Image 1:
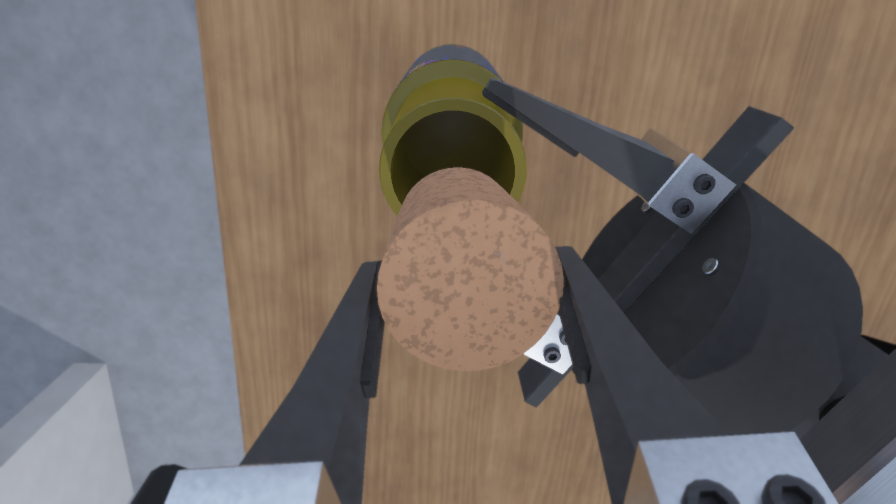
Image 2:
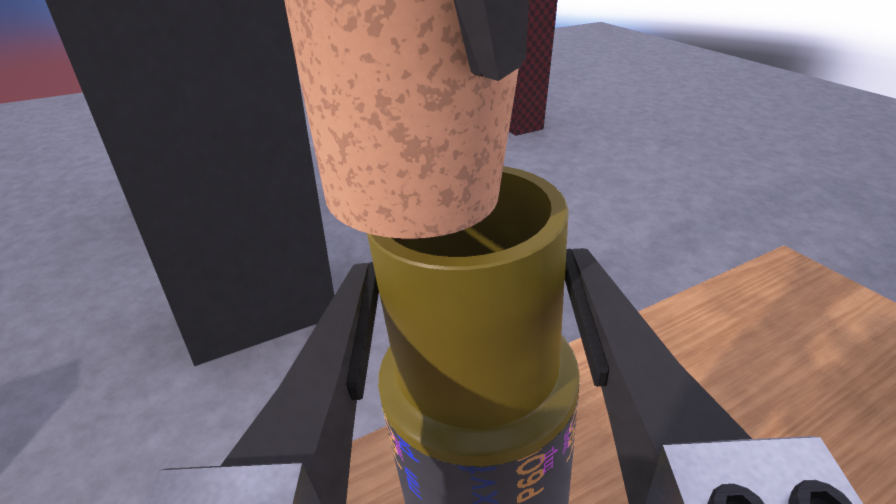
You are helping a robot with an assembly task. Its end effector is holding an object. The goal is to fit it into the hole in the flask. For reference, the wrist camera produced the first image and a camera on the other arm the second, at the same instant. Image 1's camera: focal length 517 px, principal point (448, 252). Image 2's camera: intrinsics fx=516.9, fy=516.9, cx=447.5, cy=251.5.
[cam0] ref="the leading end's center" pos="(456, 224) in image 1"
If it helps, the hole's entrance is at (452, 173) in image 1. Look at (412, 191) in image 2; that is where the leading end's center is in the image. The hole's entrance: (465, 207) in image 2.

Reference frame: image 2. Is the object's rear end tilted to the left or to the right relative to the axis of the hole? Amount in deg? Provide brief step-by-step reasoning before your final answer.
Leading end at (412, 191)
20 mm back along its center line: (409, 72)
If it were straight, that would be at (396, 72)
The difference has a component of 13.4 px to the right
At about 6.73 px/mm, that's 13.4 / 6.73 = 2.0 mm
Its rear end leans asin(2.0 / 20) = 6° that way, so its leading end points to the left
=> Right, 6°
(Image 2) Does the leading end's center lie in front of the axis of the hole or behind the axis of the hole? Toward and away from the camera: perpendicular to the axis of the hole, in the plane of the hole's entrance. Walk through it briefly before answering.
Image 2: leading end at (412, 191), hole at (465, 207)
Image 1: leading end at (456, 224), hole at (452, 173)
Let g be the gap along the axis, d the offset away from image 2's camera, and s the offset to the right in image 2
s ≈ -9.1 mm
In image 2 it looks 3.4 mm out along the axis: 0.87 g + 0.5 d + 0.03 s = 3.4
In image 1 it looks 0.8 mm across the axis (right is positive): -0.87 d + 0.5 s = 0.8
Solving: g = 7.8 mm, d = -6.1 mm
=> In front
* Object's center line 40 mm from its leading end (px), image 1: (471, 290)
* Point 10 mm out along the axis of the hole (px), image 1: (452, 185)
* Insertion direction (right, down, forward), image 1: [0.00, -0.43, 0.90]
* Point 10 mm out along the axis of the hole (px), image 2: (461, 158)
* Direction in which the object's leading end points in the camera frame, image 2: [-0.02, 0.82, 0.57]
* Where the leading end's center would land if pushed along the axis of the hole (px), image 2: (417, 229)
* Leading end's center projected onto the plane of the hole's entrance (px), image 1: (456, 213)
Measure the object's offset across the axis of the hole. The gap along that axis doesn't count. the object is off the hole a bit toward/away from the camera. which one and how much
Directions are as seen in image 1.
away, 11.0 mm
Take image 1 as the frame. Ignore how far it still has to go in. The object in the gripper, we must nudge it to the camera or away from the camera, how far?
To the camera, 11.0 mm.
